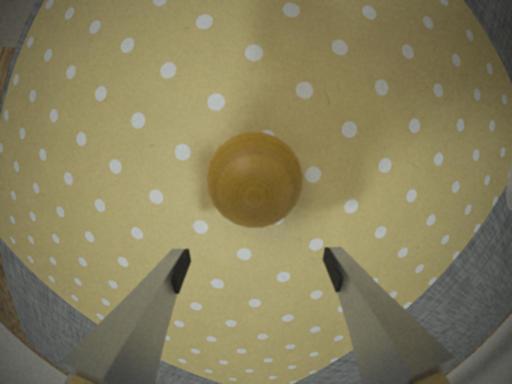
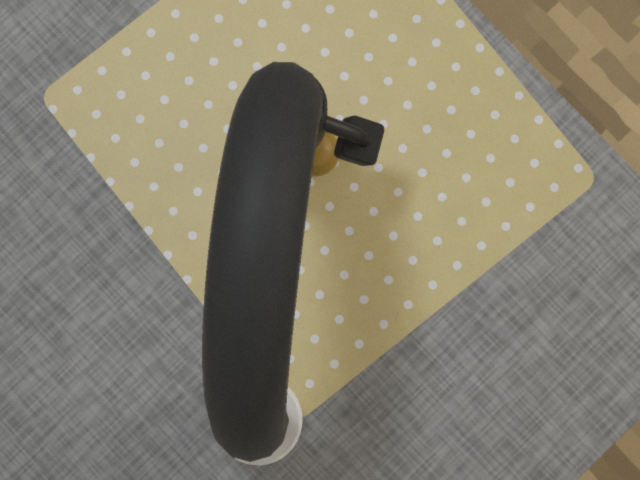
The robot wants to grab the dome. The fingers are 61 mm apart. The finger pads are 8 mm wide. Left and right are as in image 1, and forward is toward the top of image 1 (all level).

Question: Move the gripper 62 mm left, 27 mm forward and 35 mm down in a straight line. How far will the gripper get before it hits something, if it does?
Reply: About 31 mm
